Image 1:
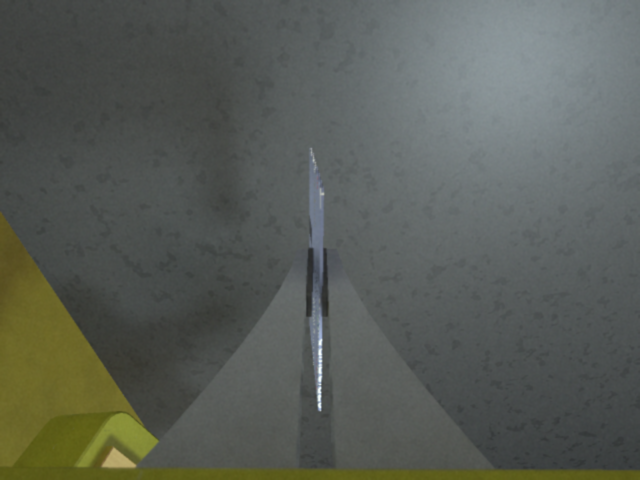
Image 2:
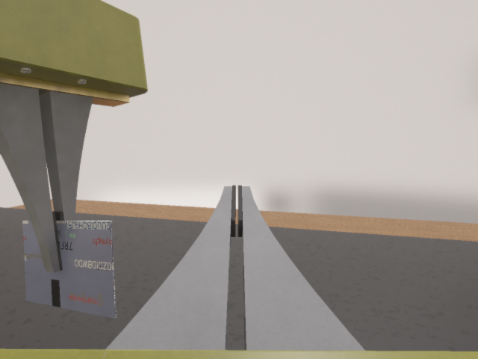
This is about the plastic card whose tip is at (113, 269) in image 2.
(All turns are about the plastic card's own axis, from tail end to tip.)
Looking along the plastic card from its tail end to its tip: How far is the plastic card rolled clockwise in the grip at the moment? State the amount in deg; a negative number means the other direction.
-5
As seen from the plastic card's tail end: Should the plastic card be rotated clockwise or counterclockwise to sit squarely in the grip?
Clockwise
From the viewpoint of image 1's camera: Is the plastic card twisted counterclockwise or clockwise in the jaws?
Counterclockwise
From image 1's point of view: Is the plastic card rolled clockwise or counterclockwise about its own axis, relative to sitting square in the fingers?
Counterclockwise
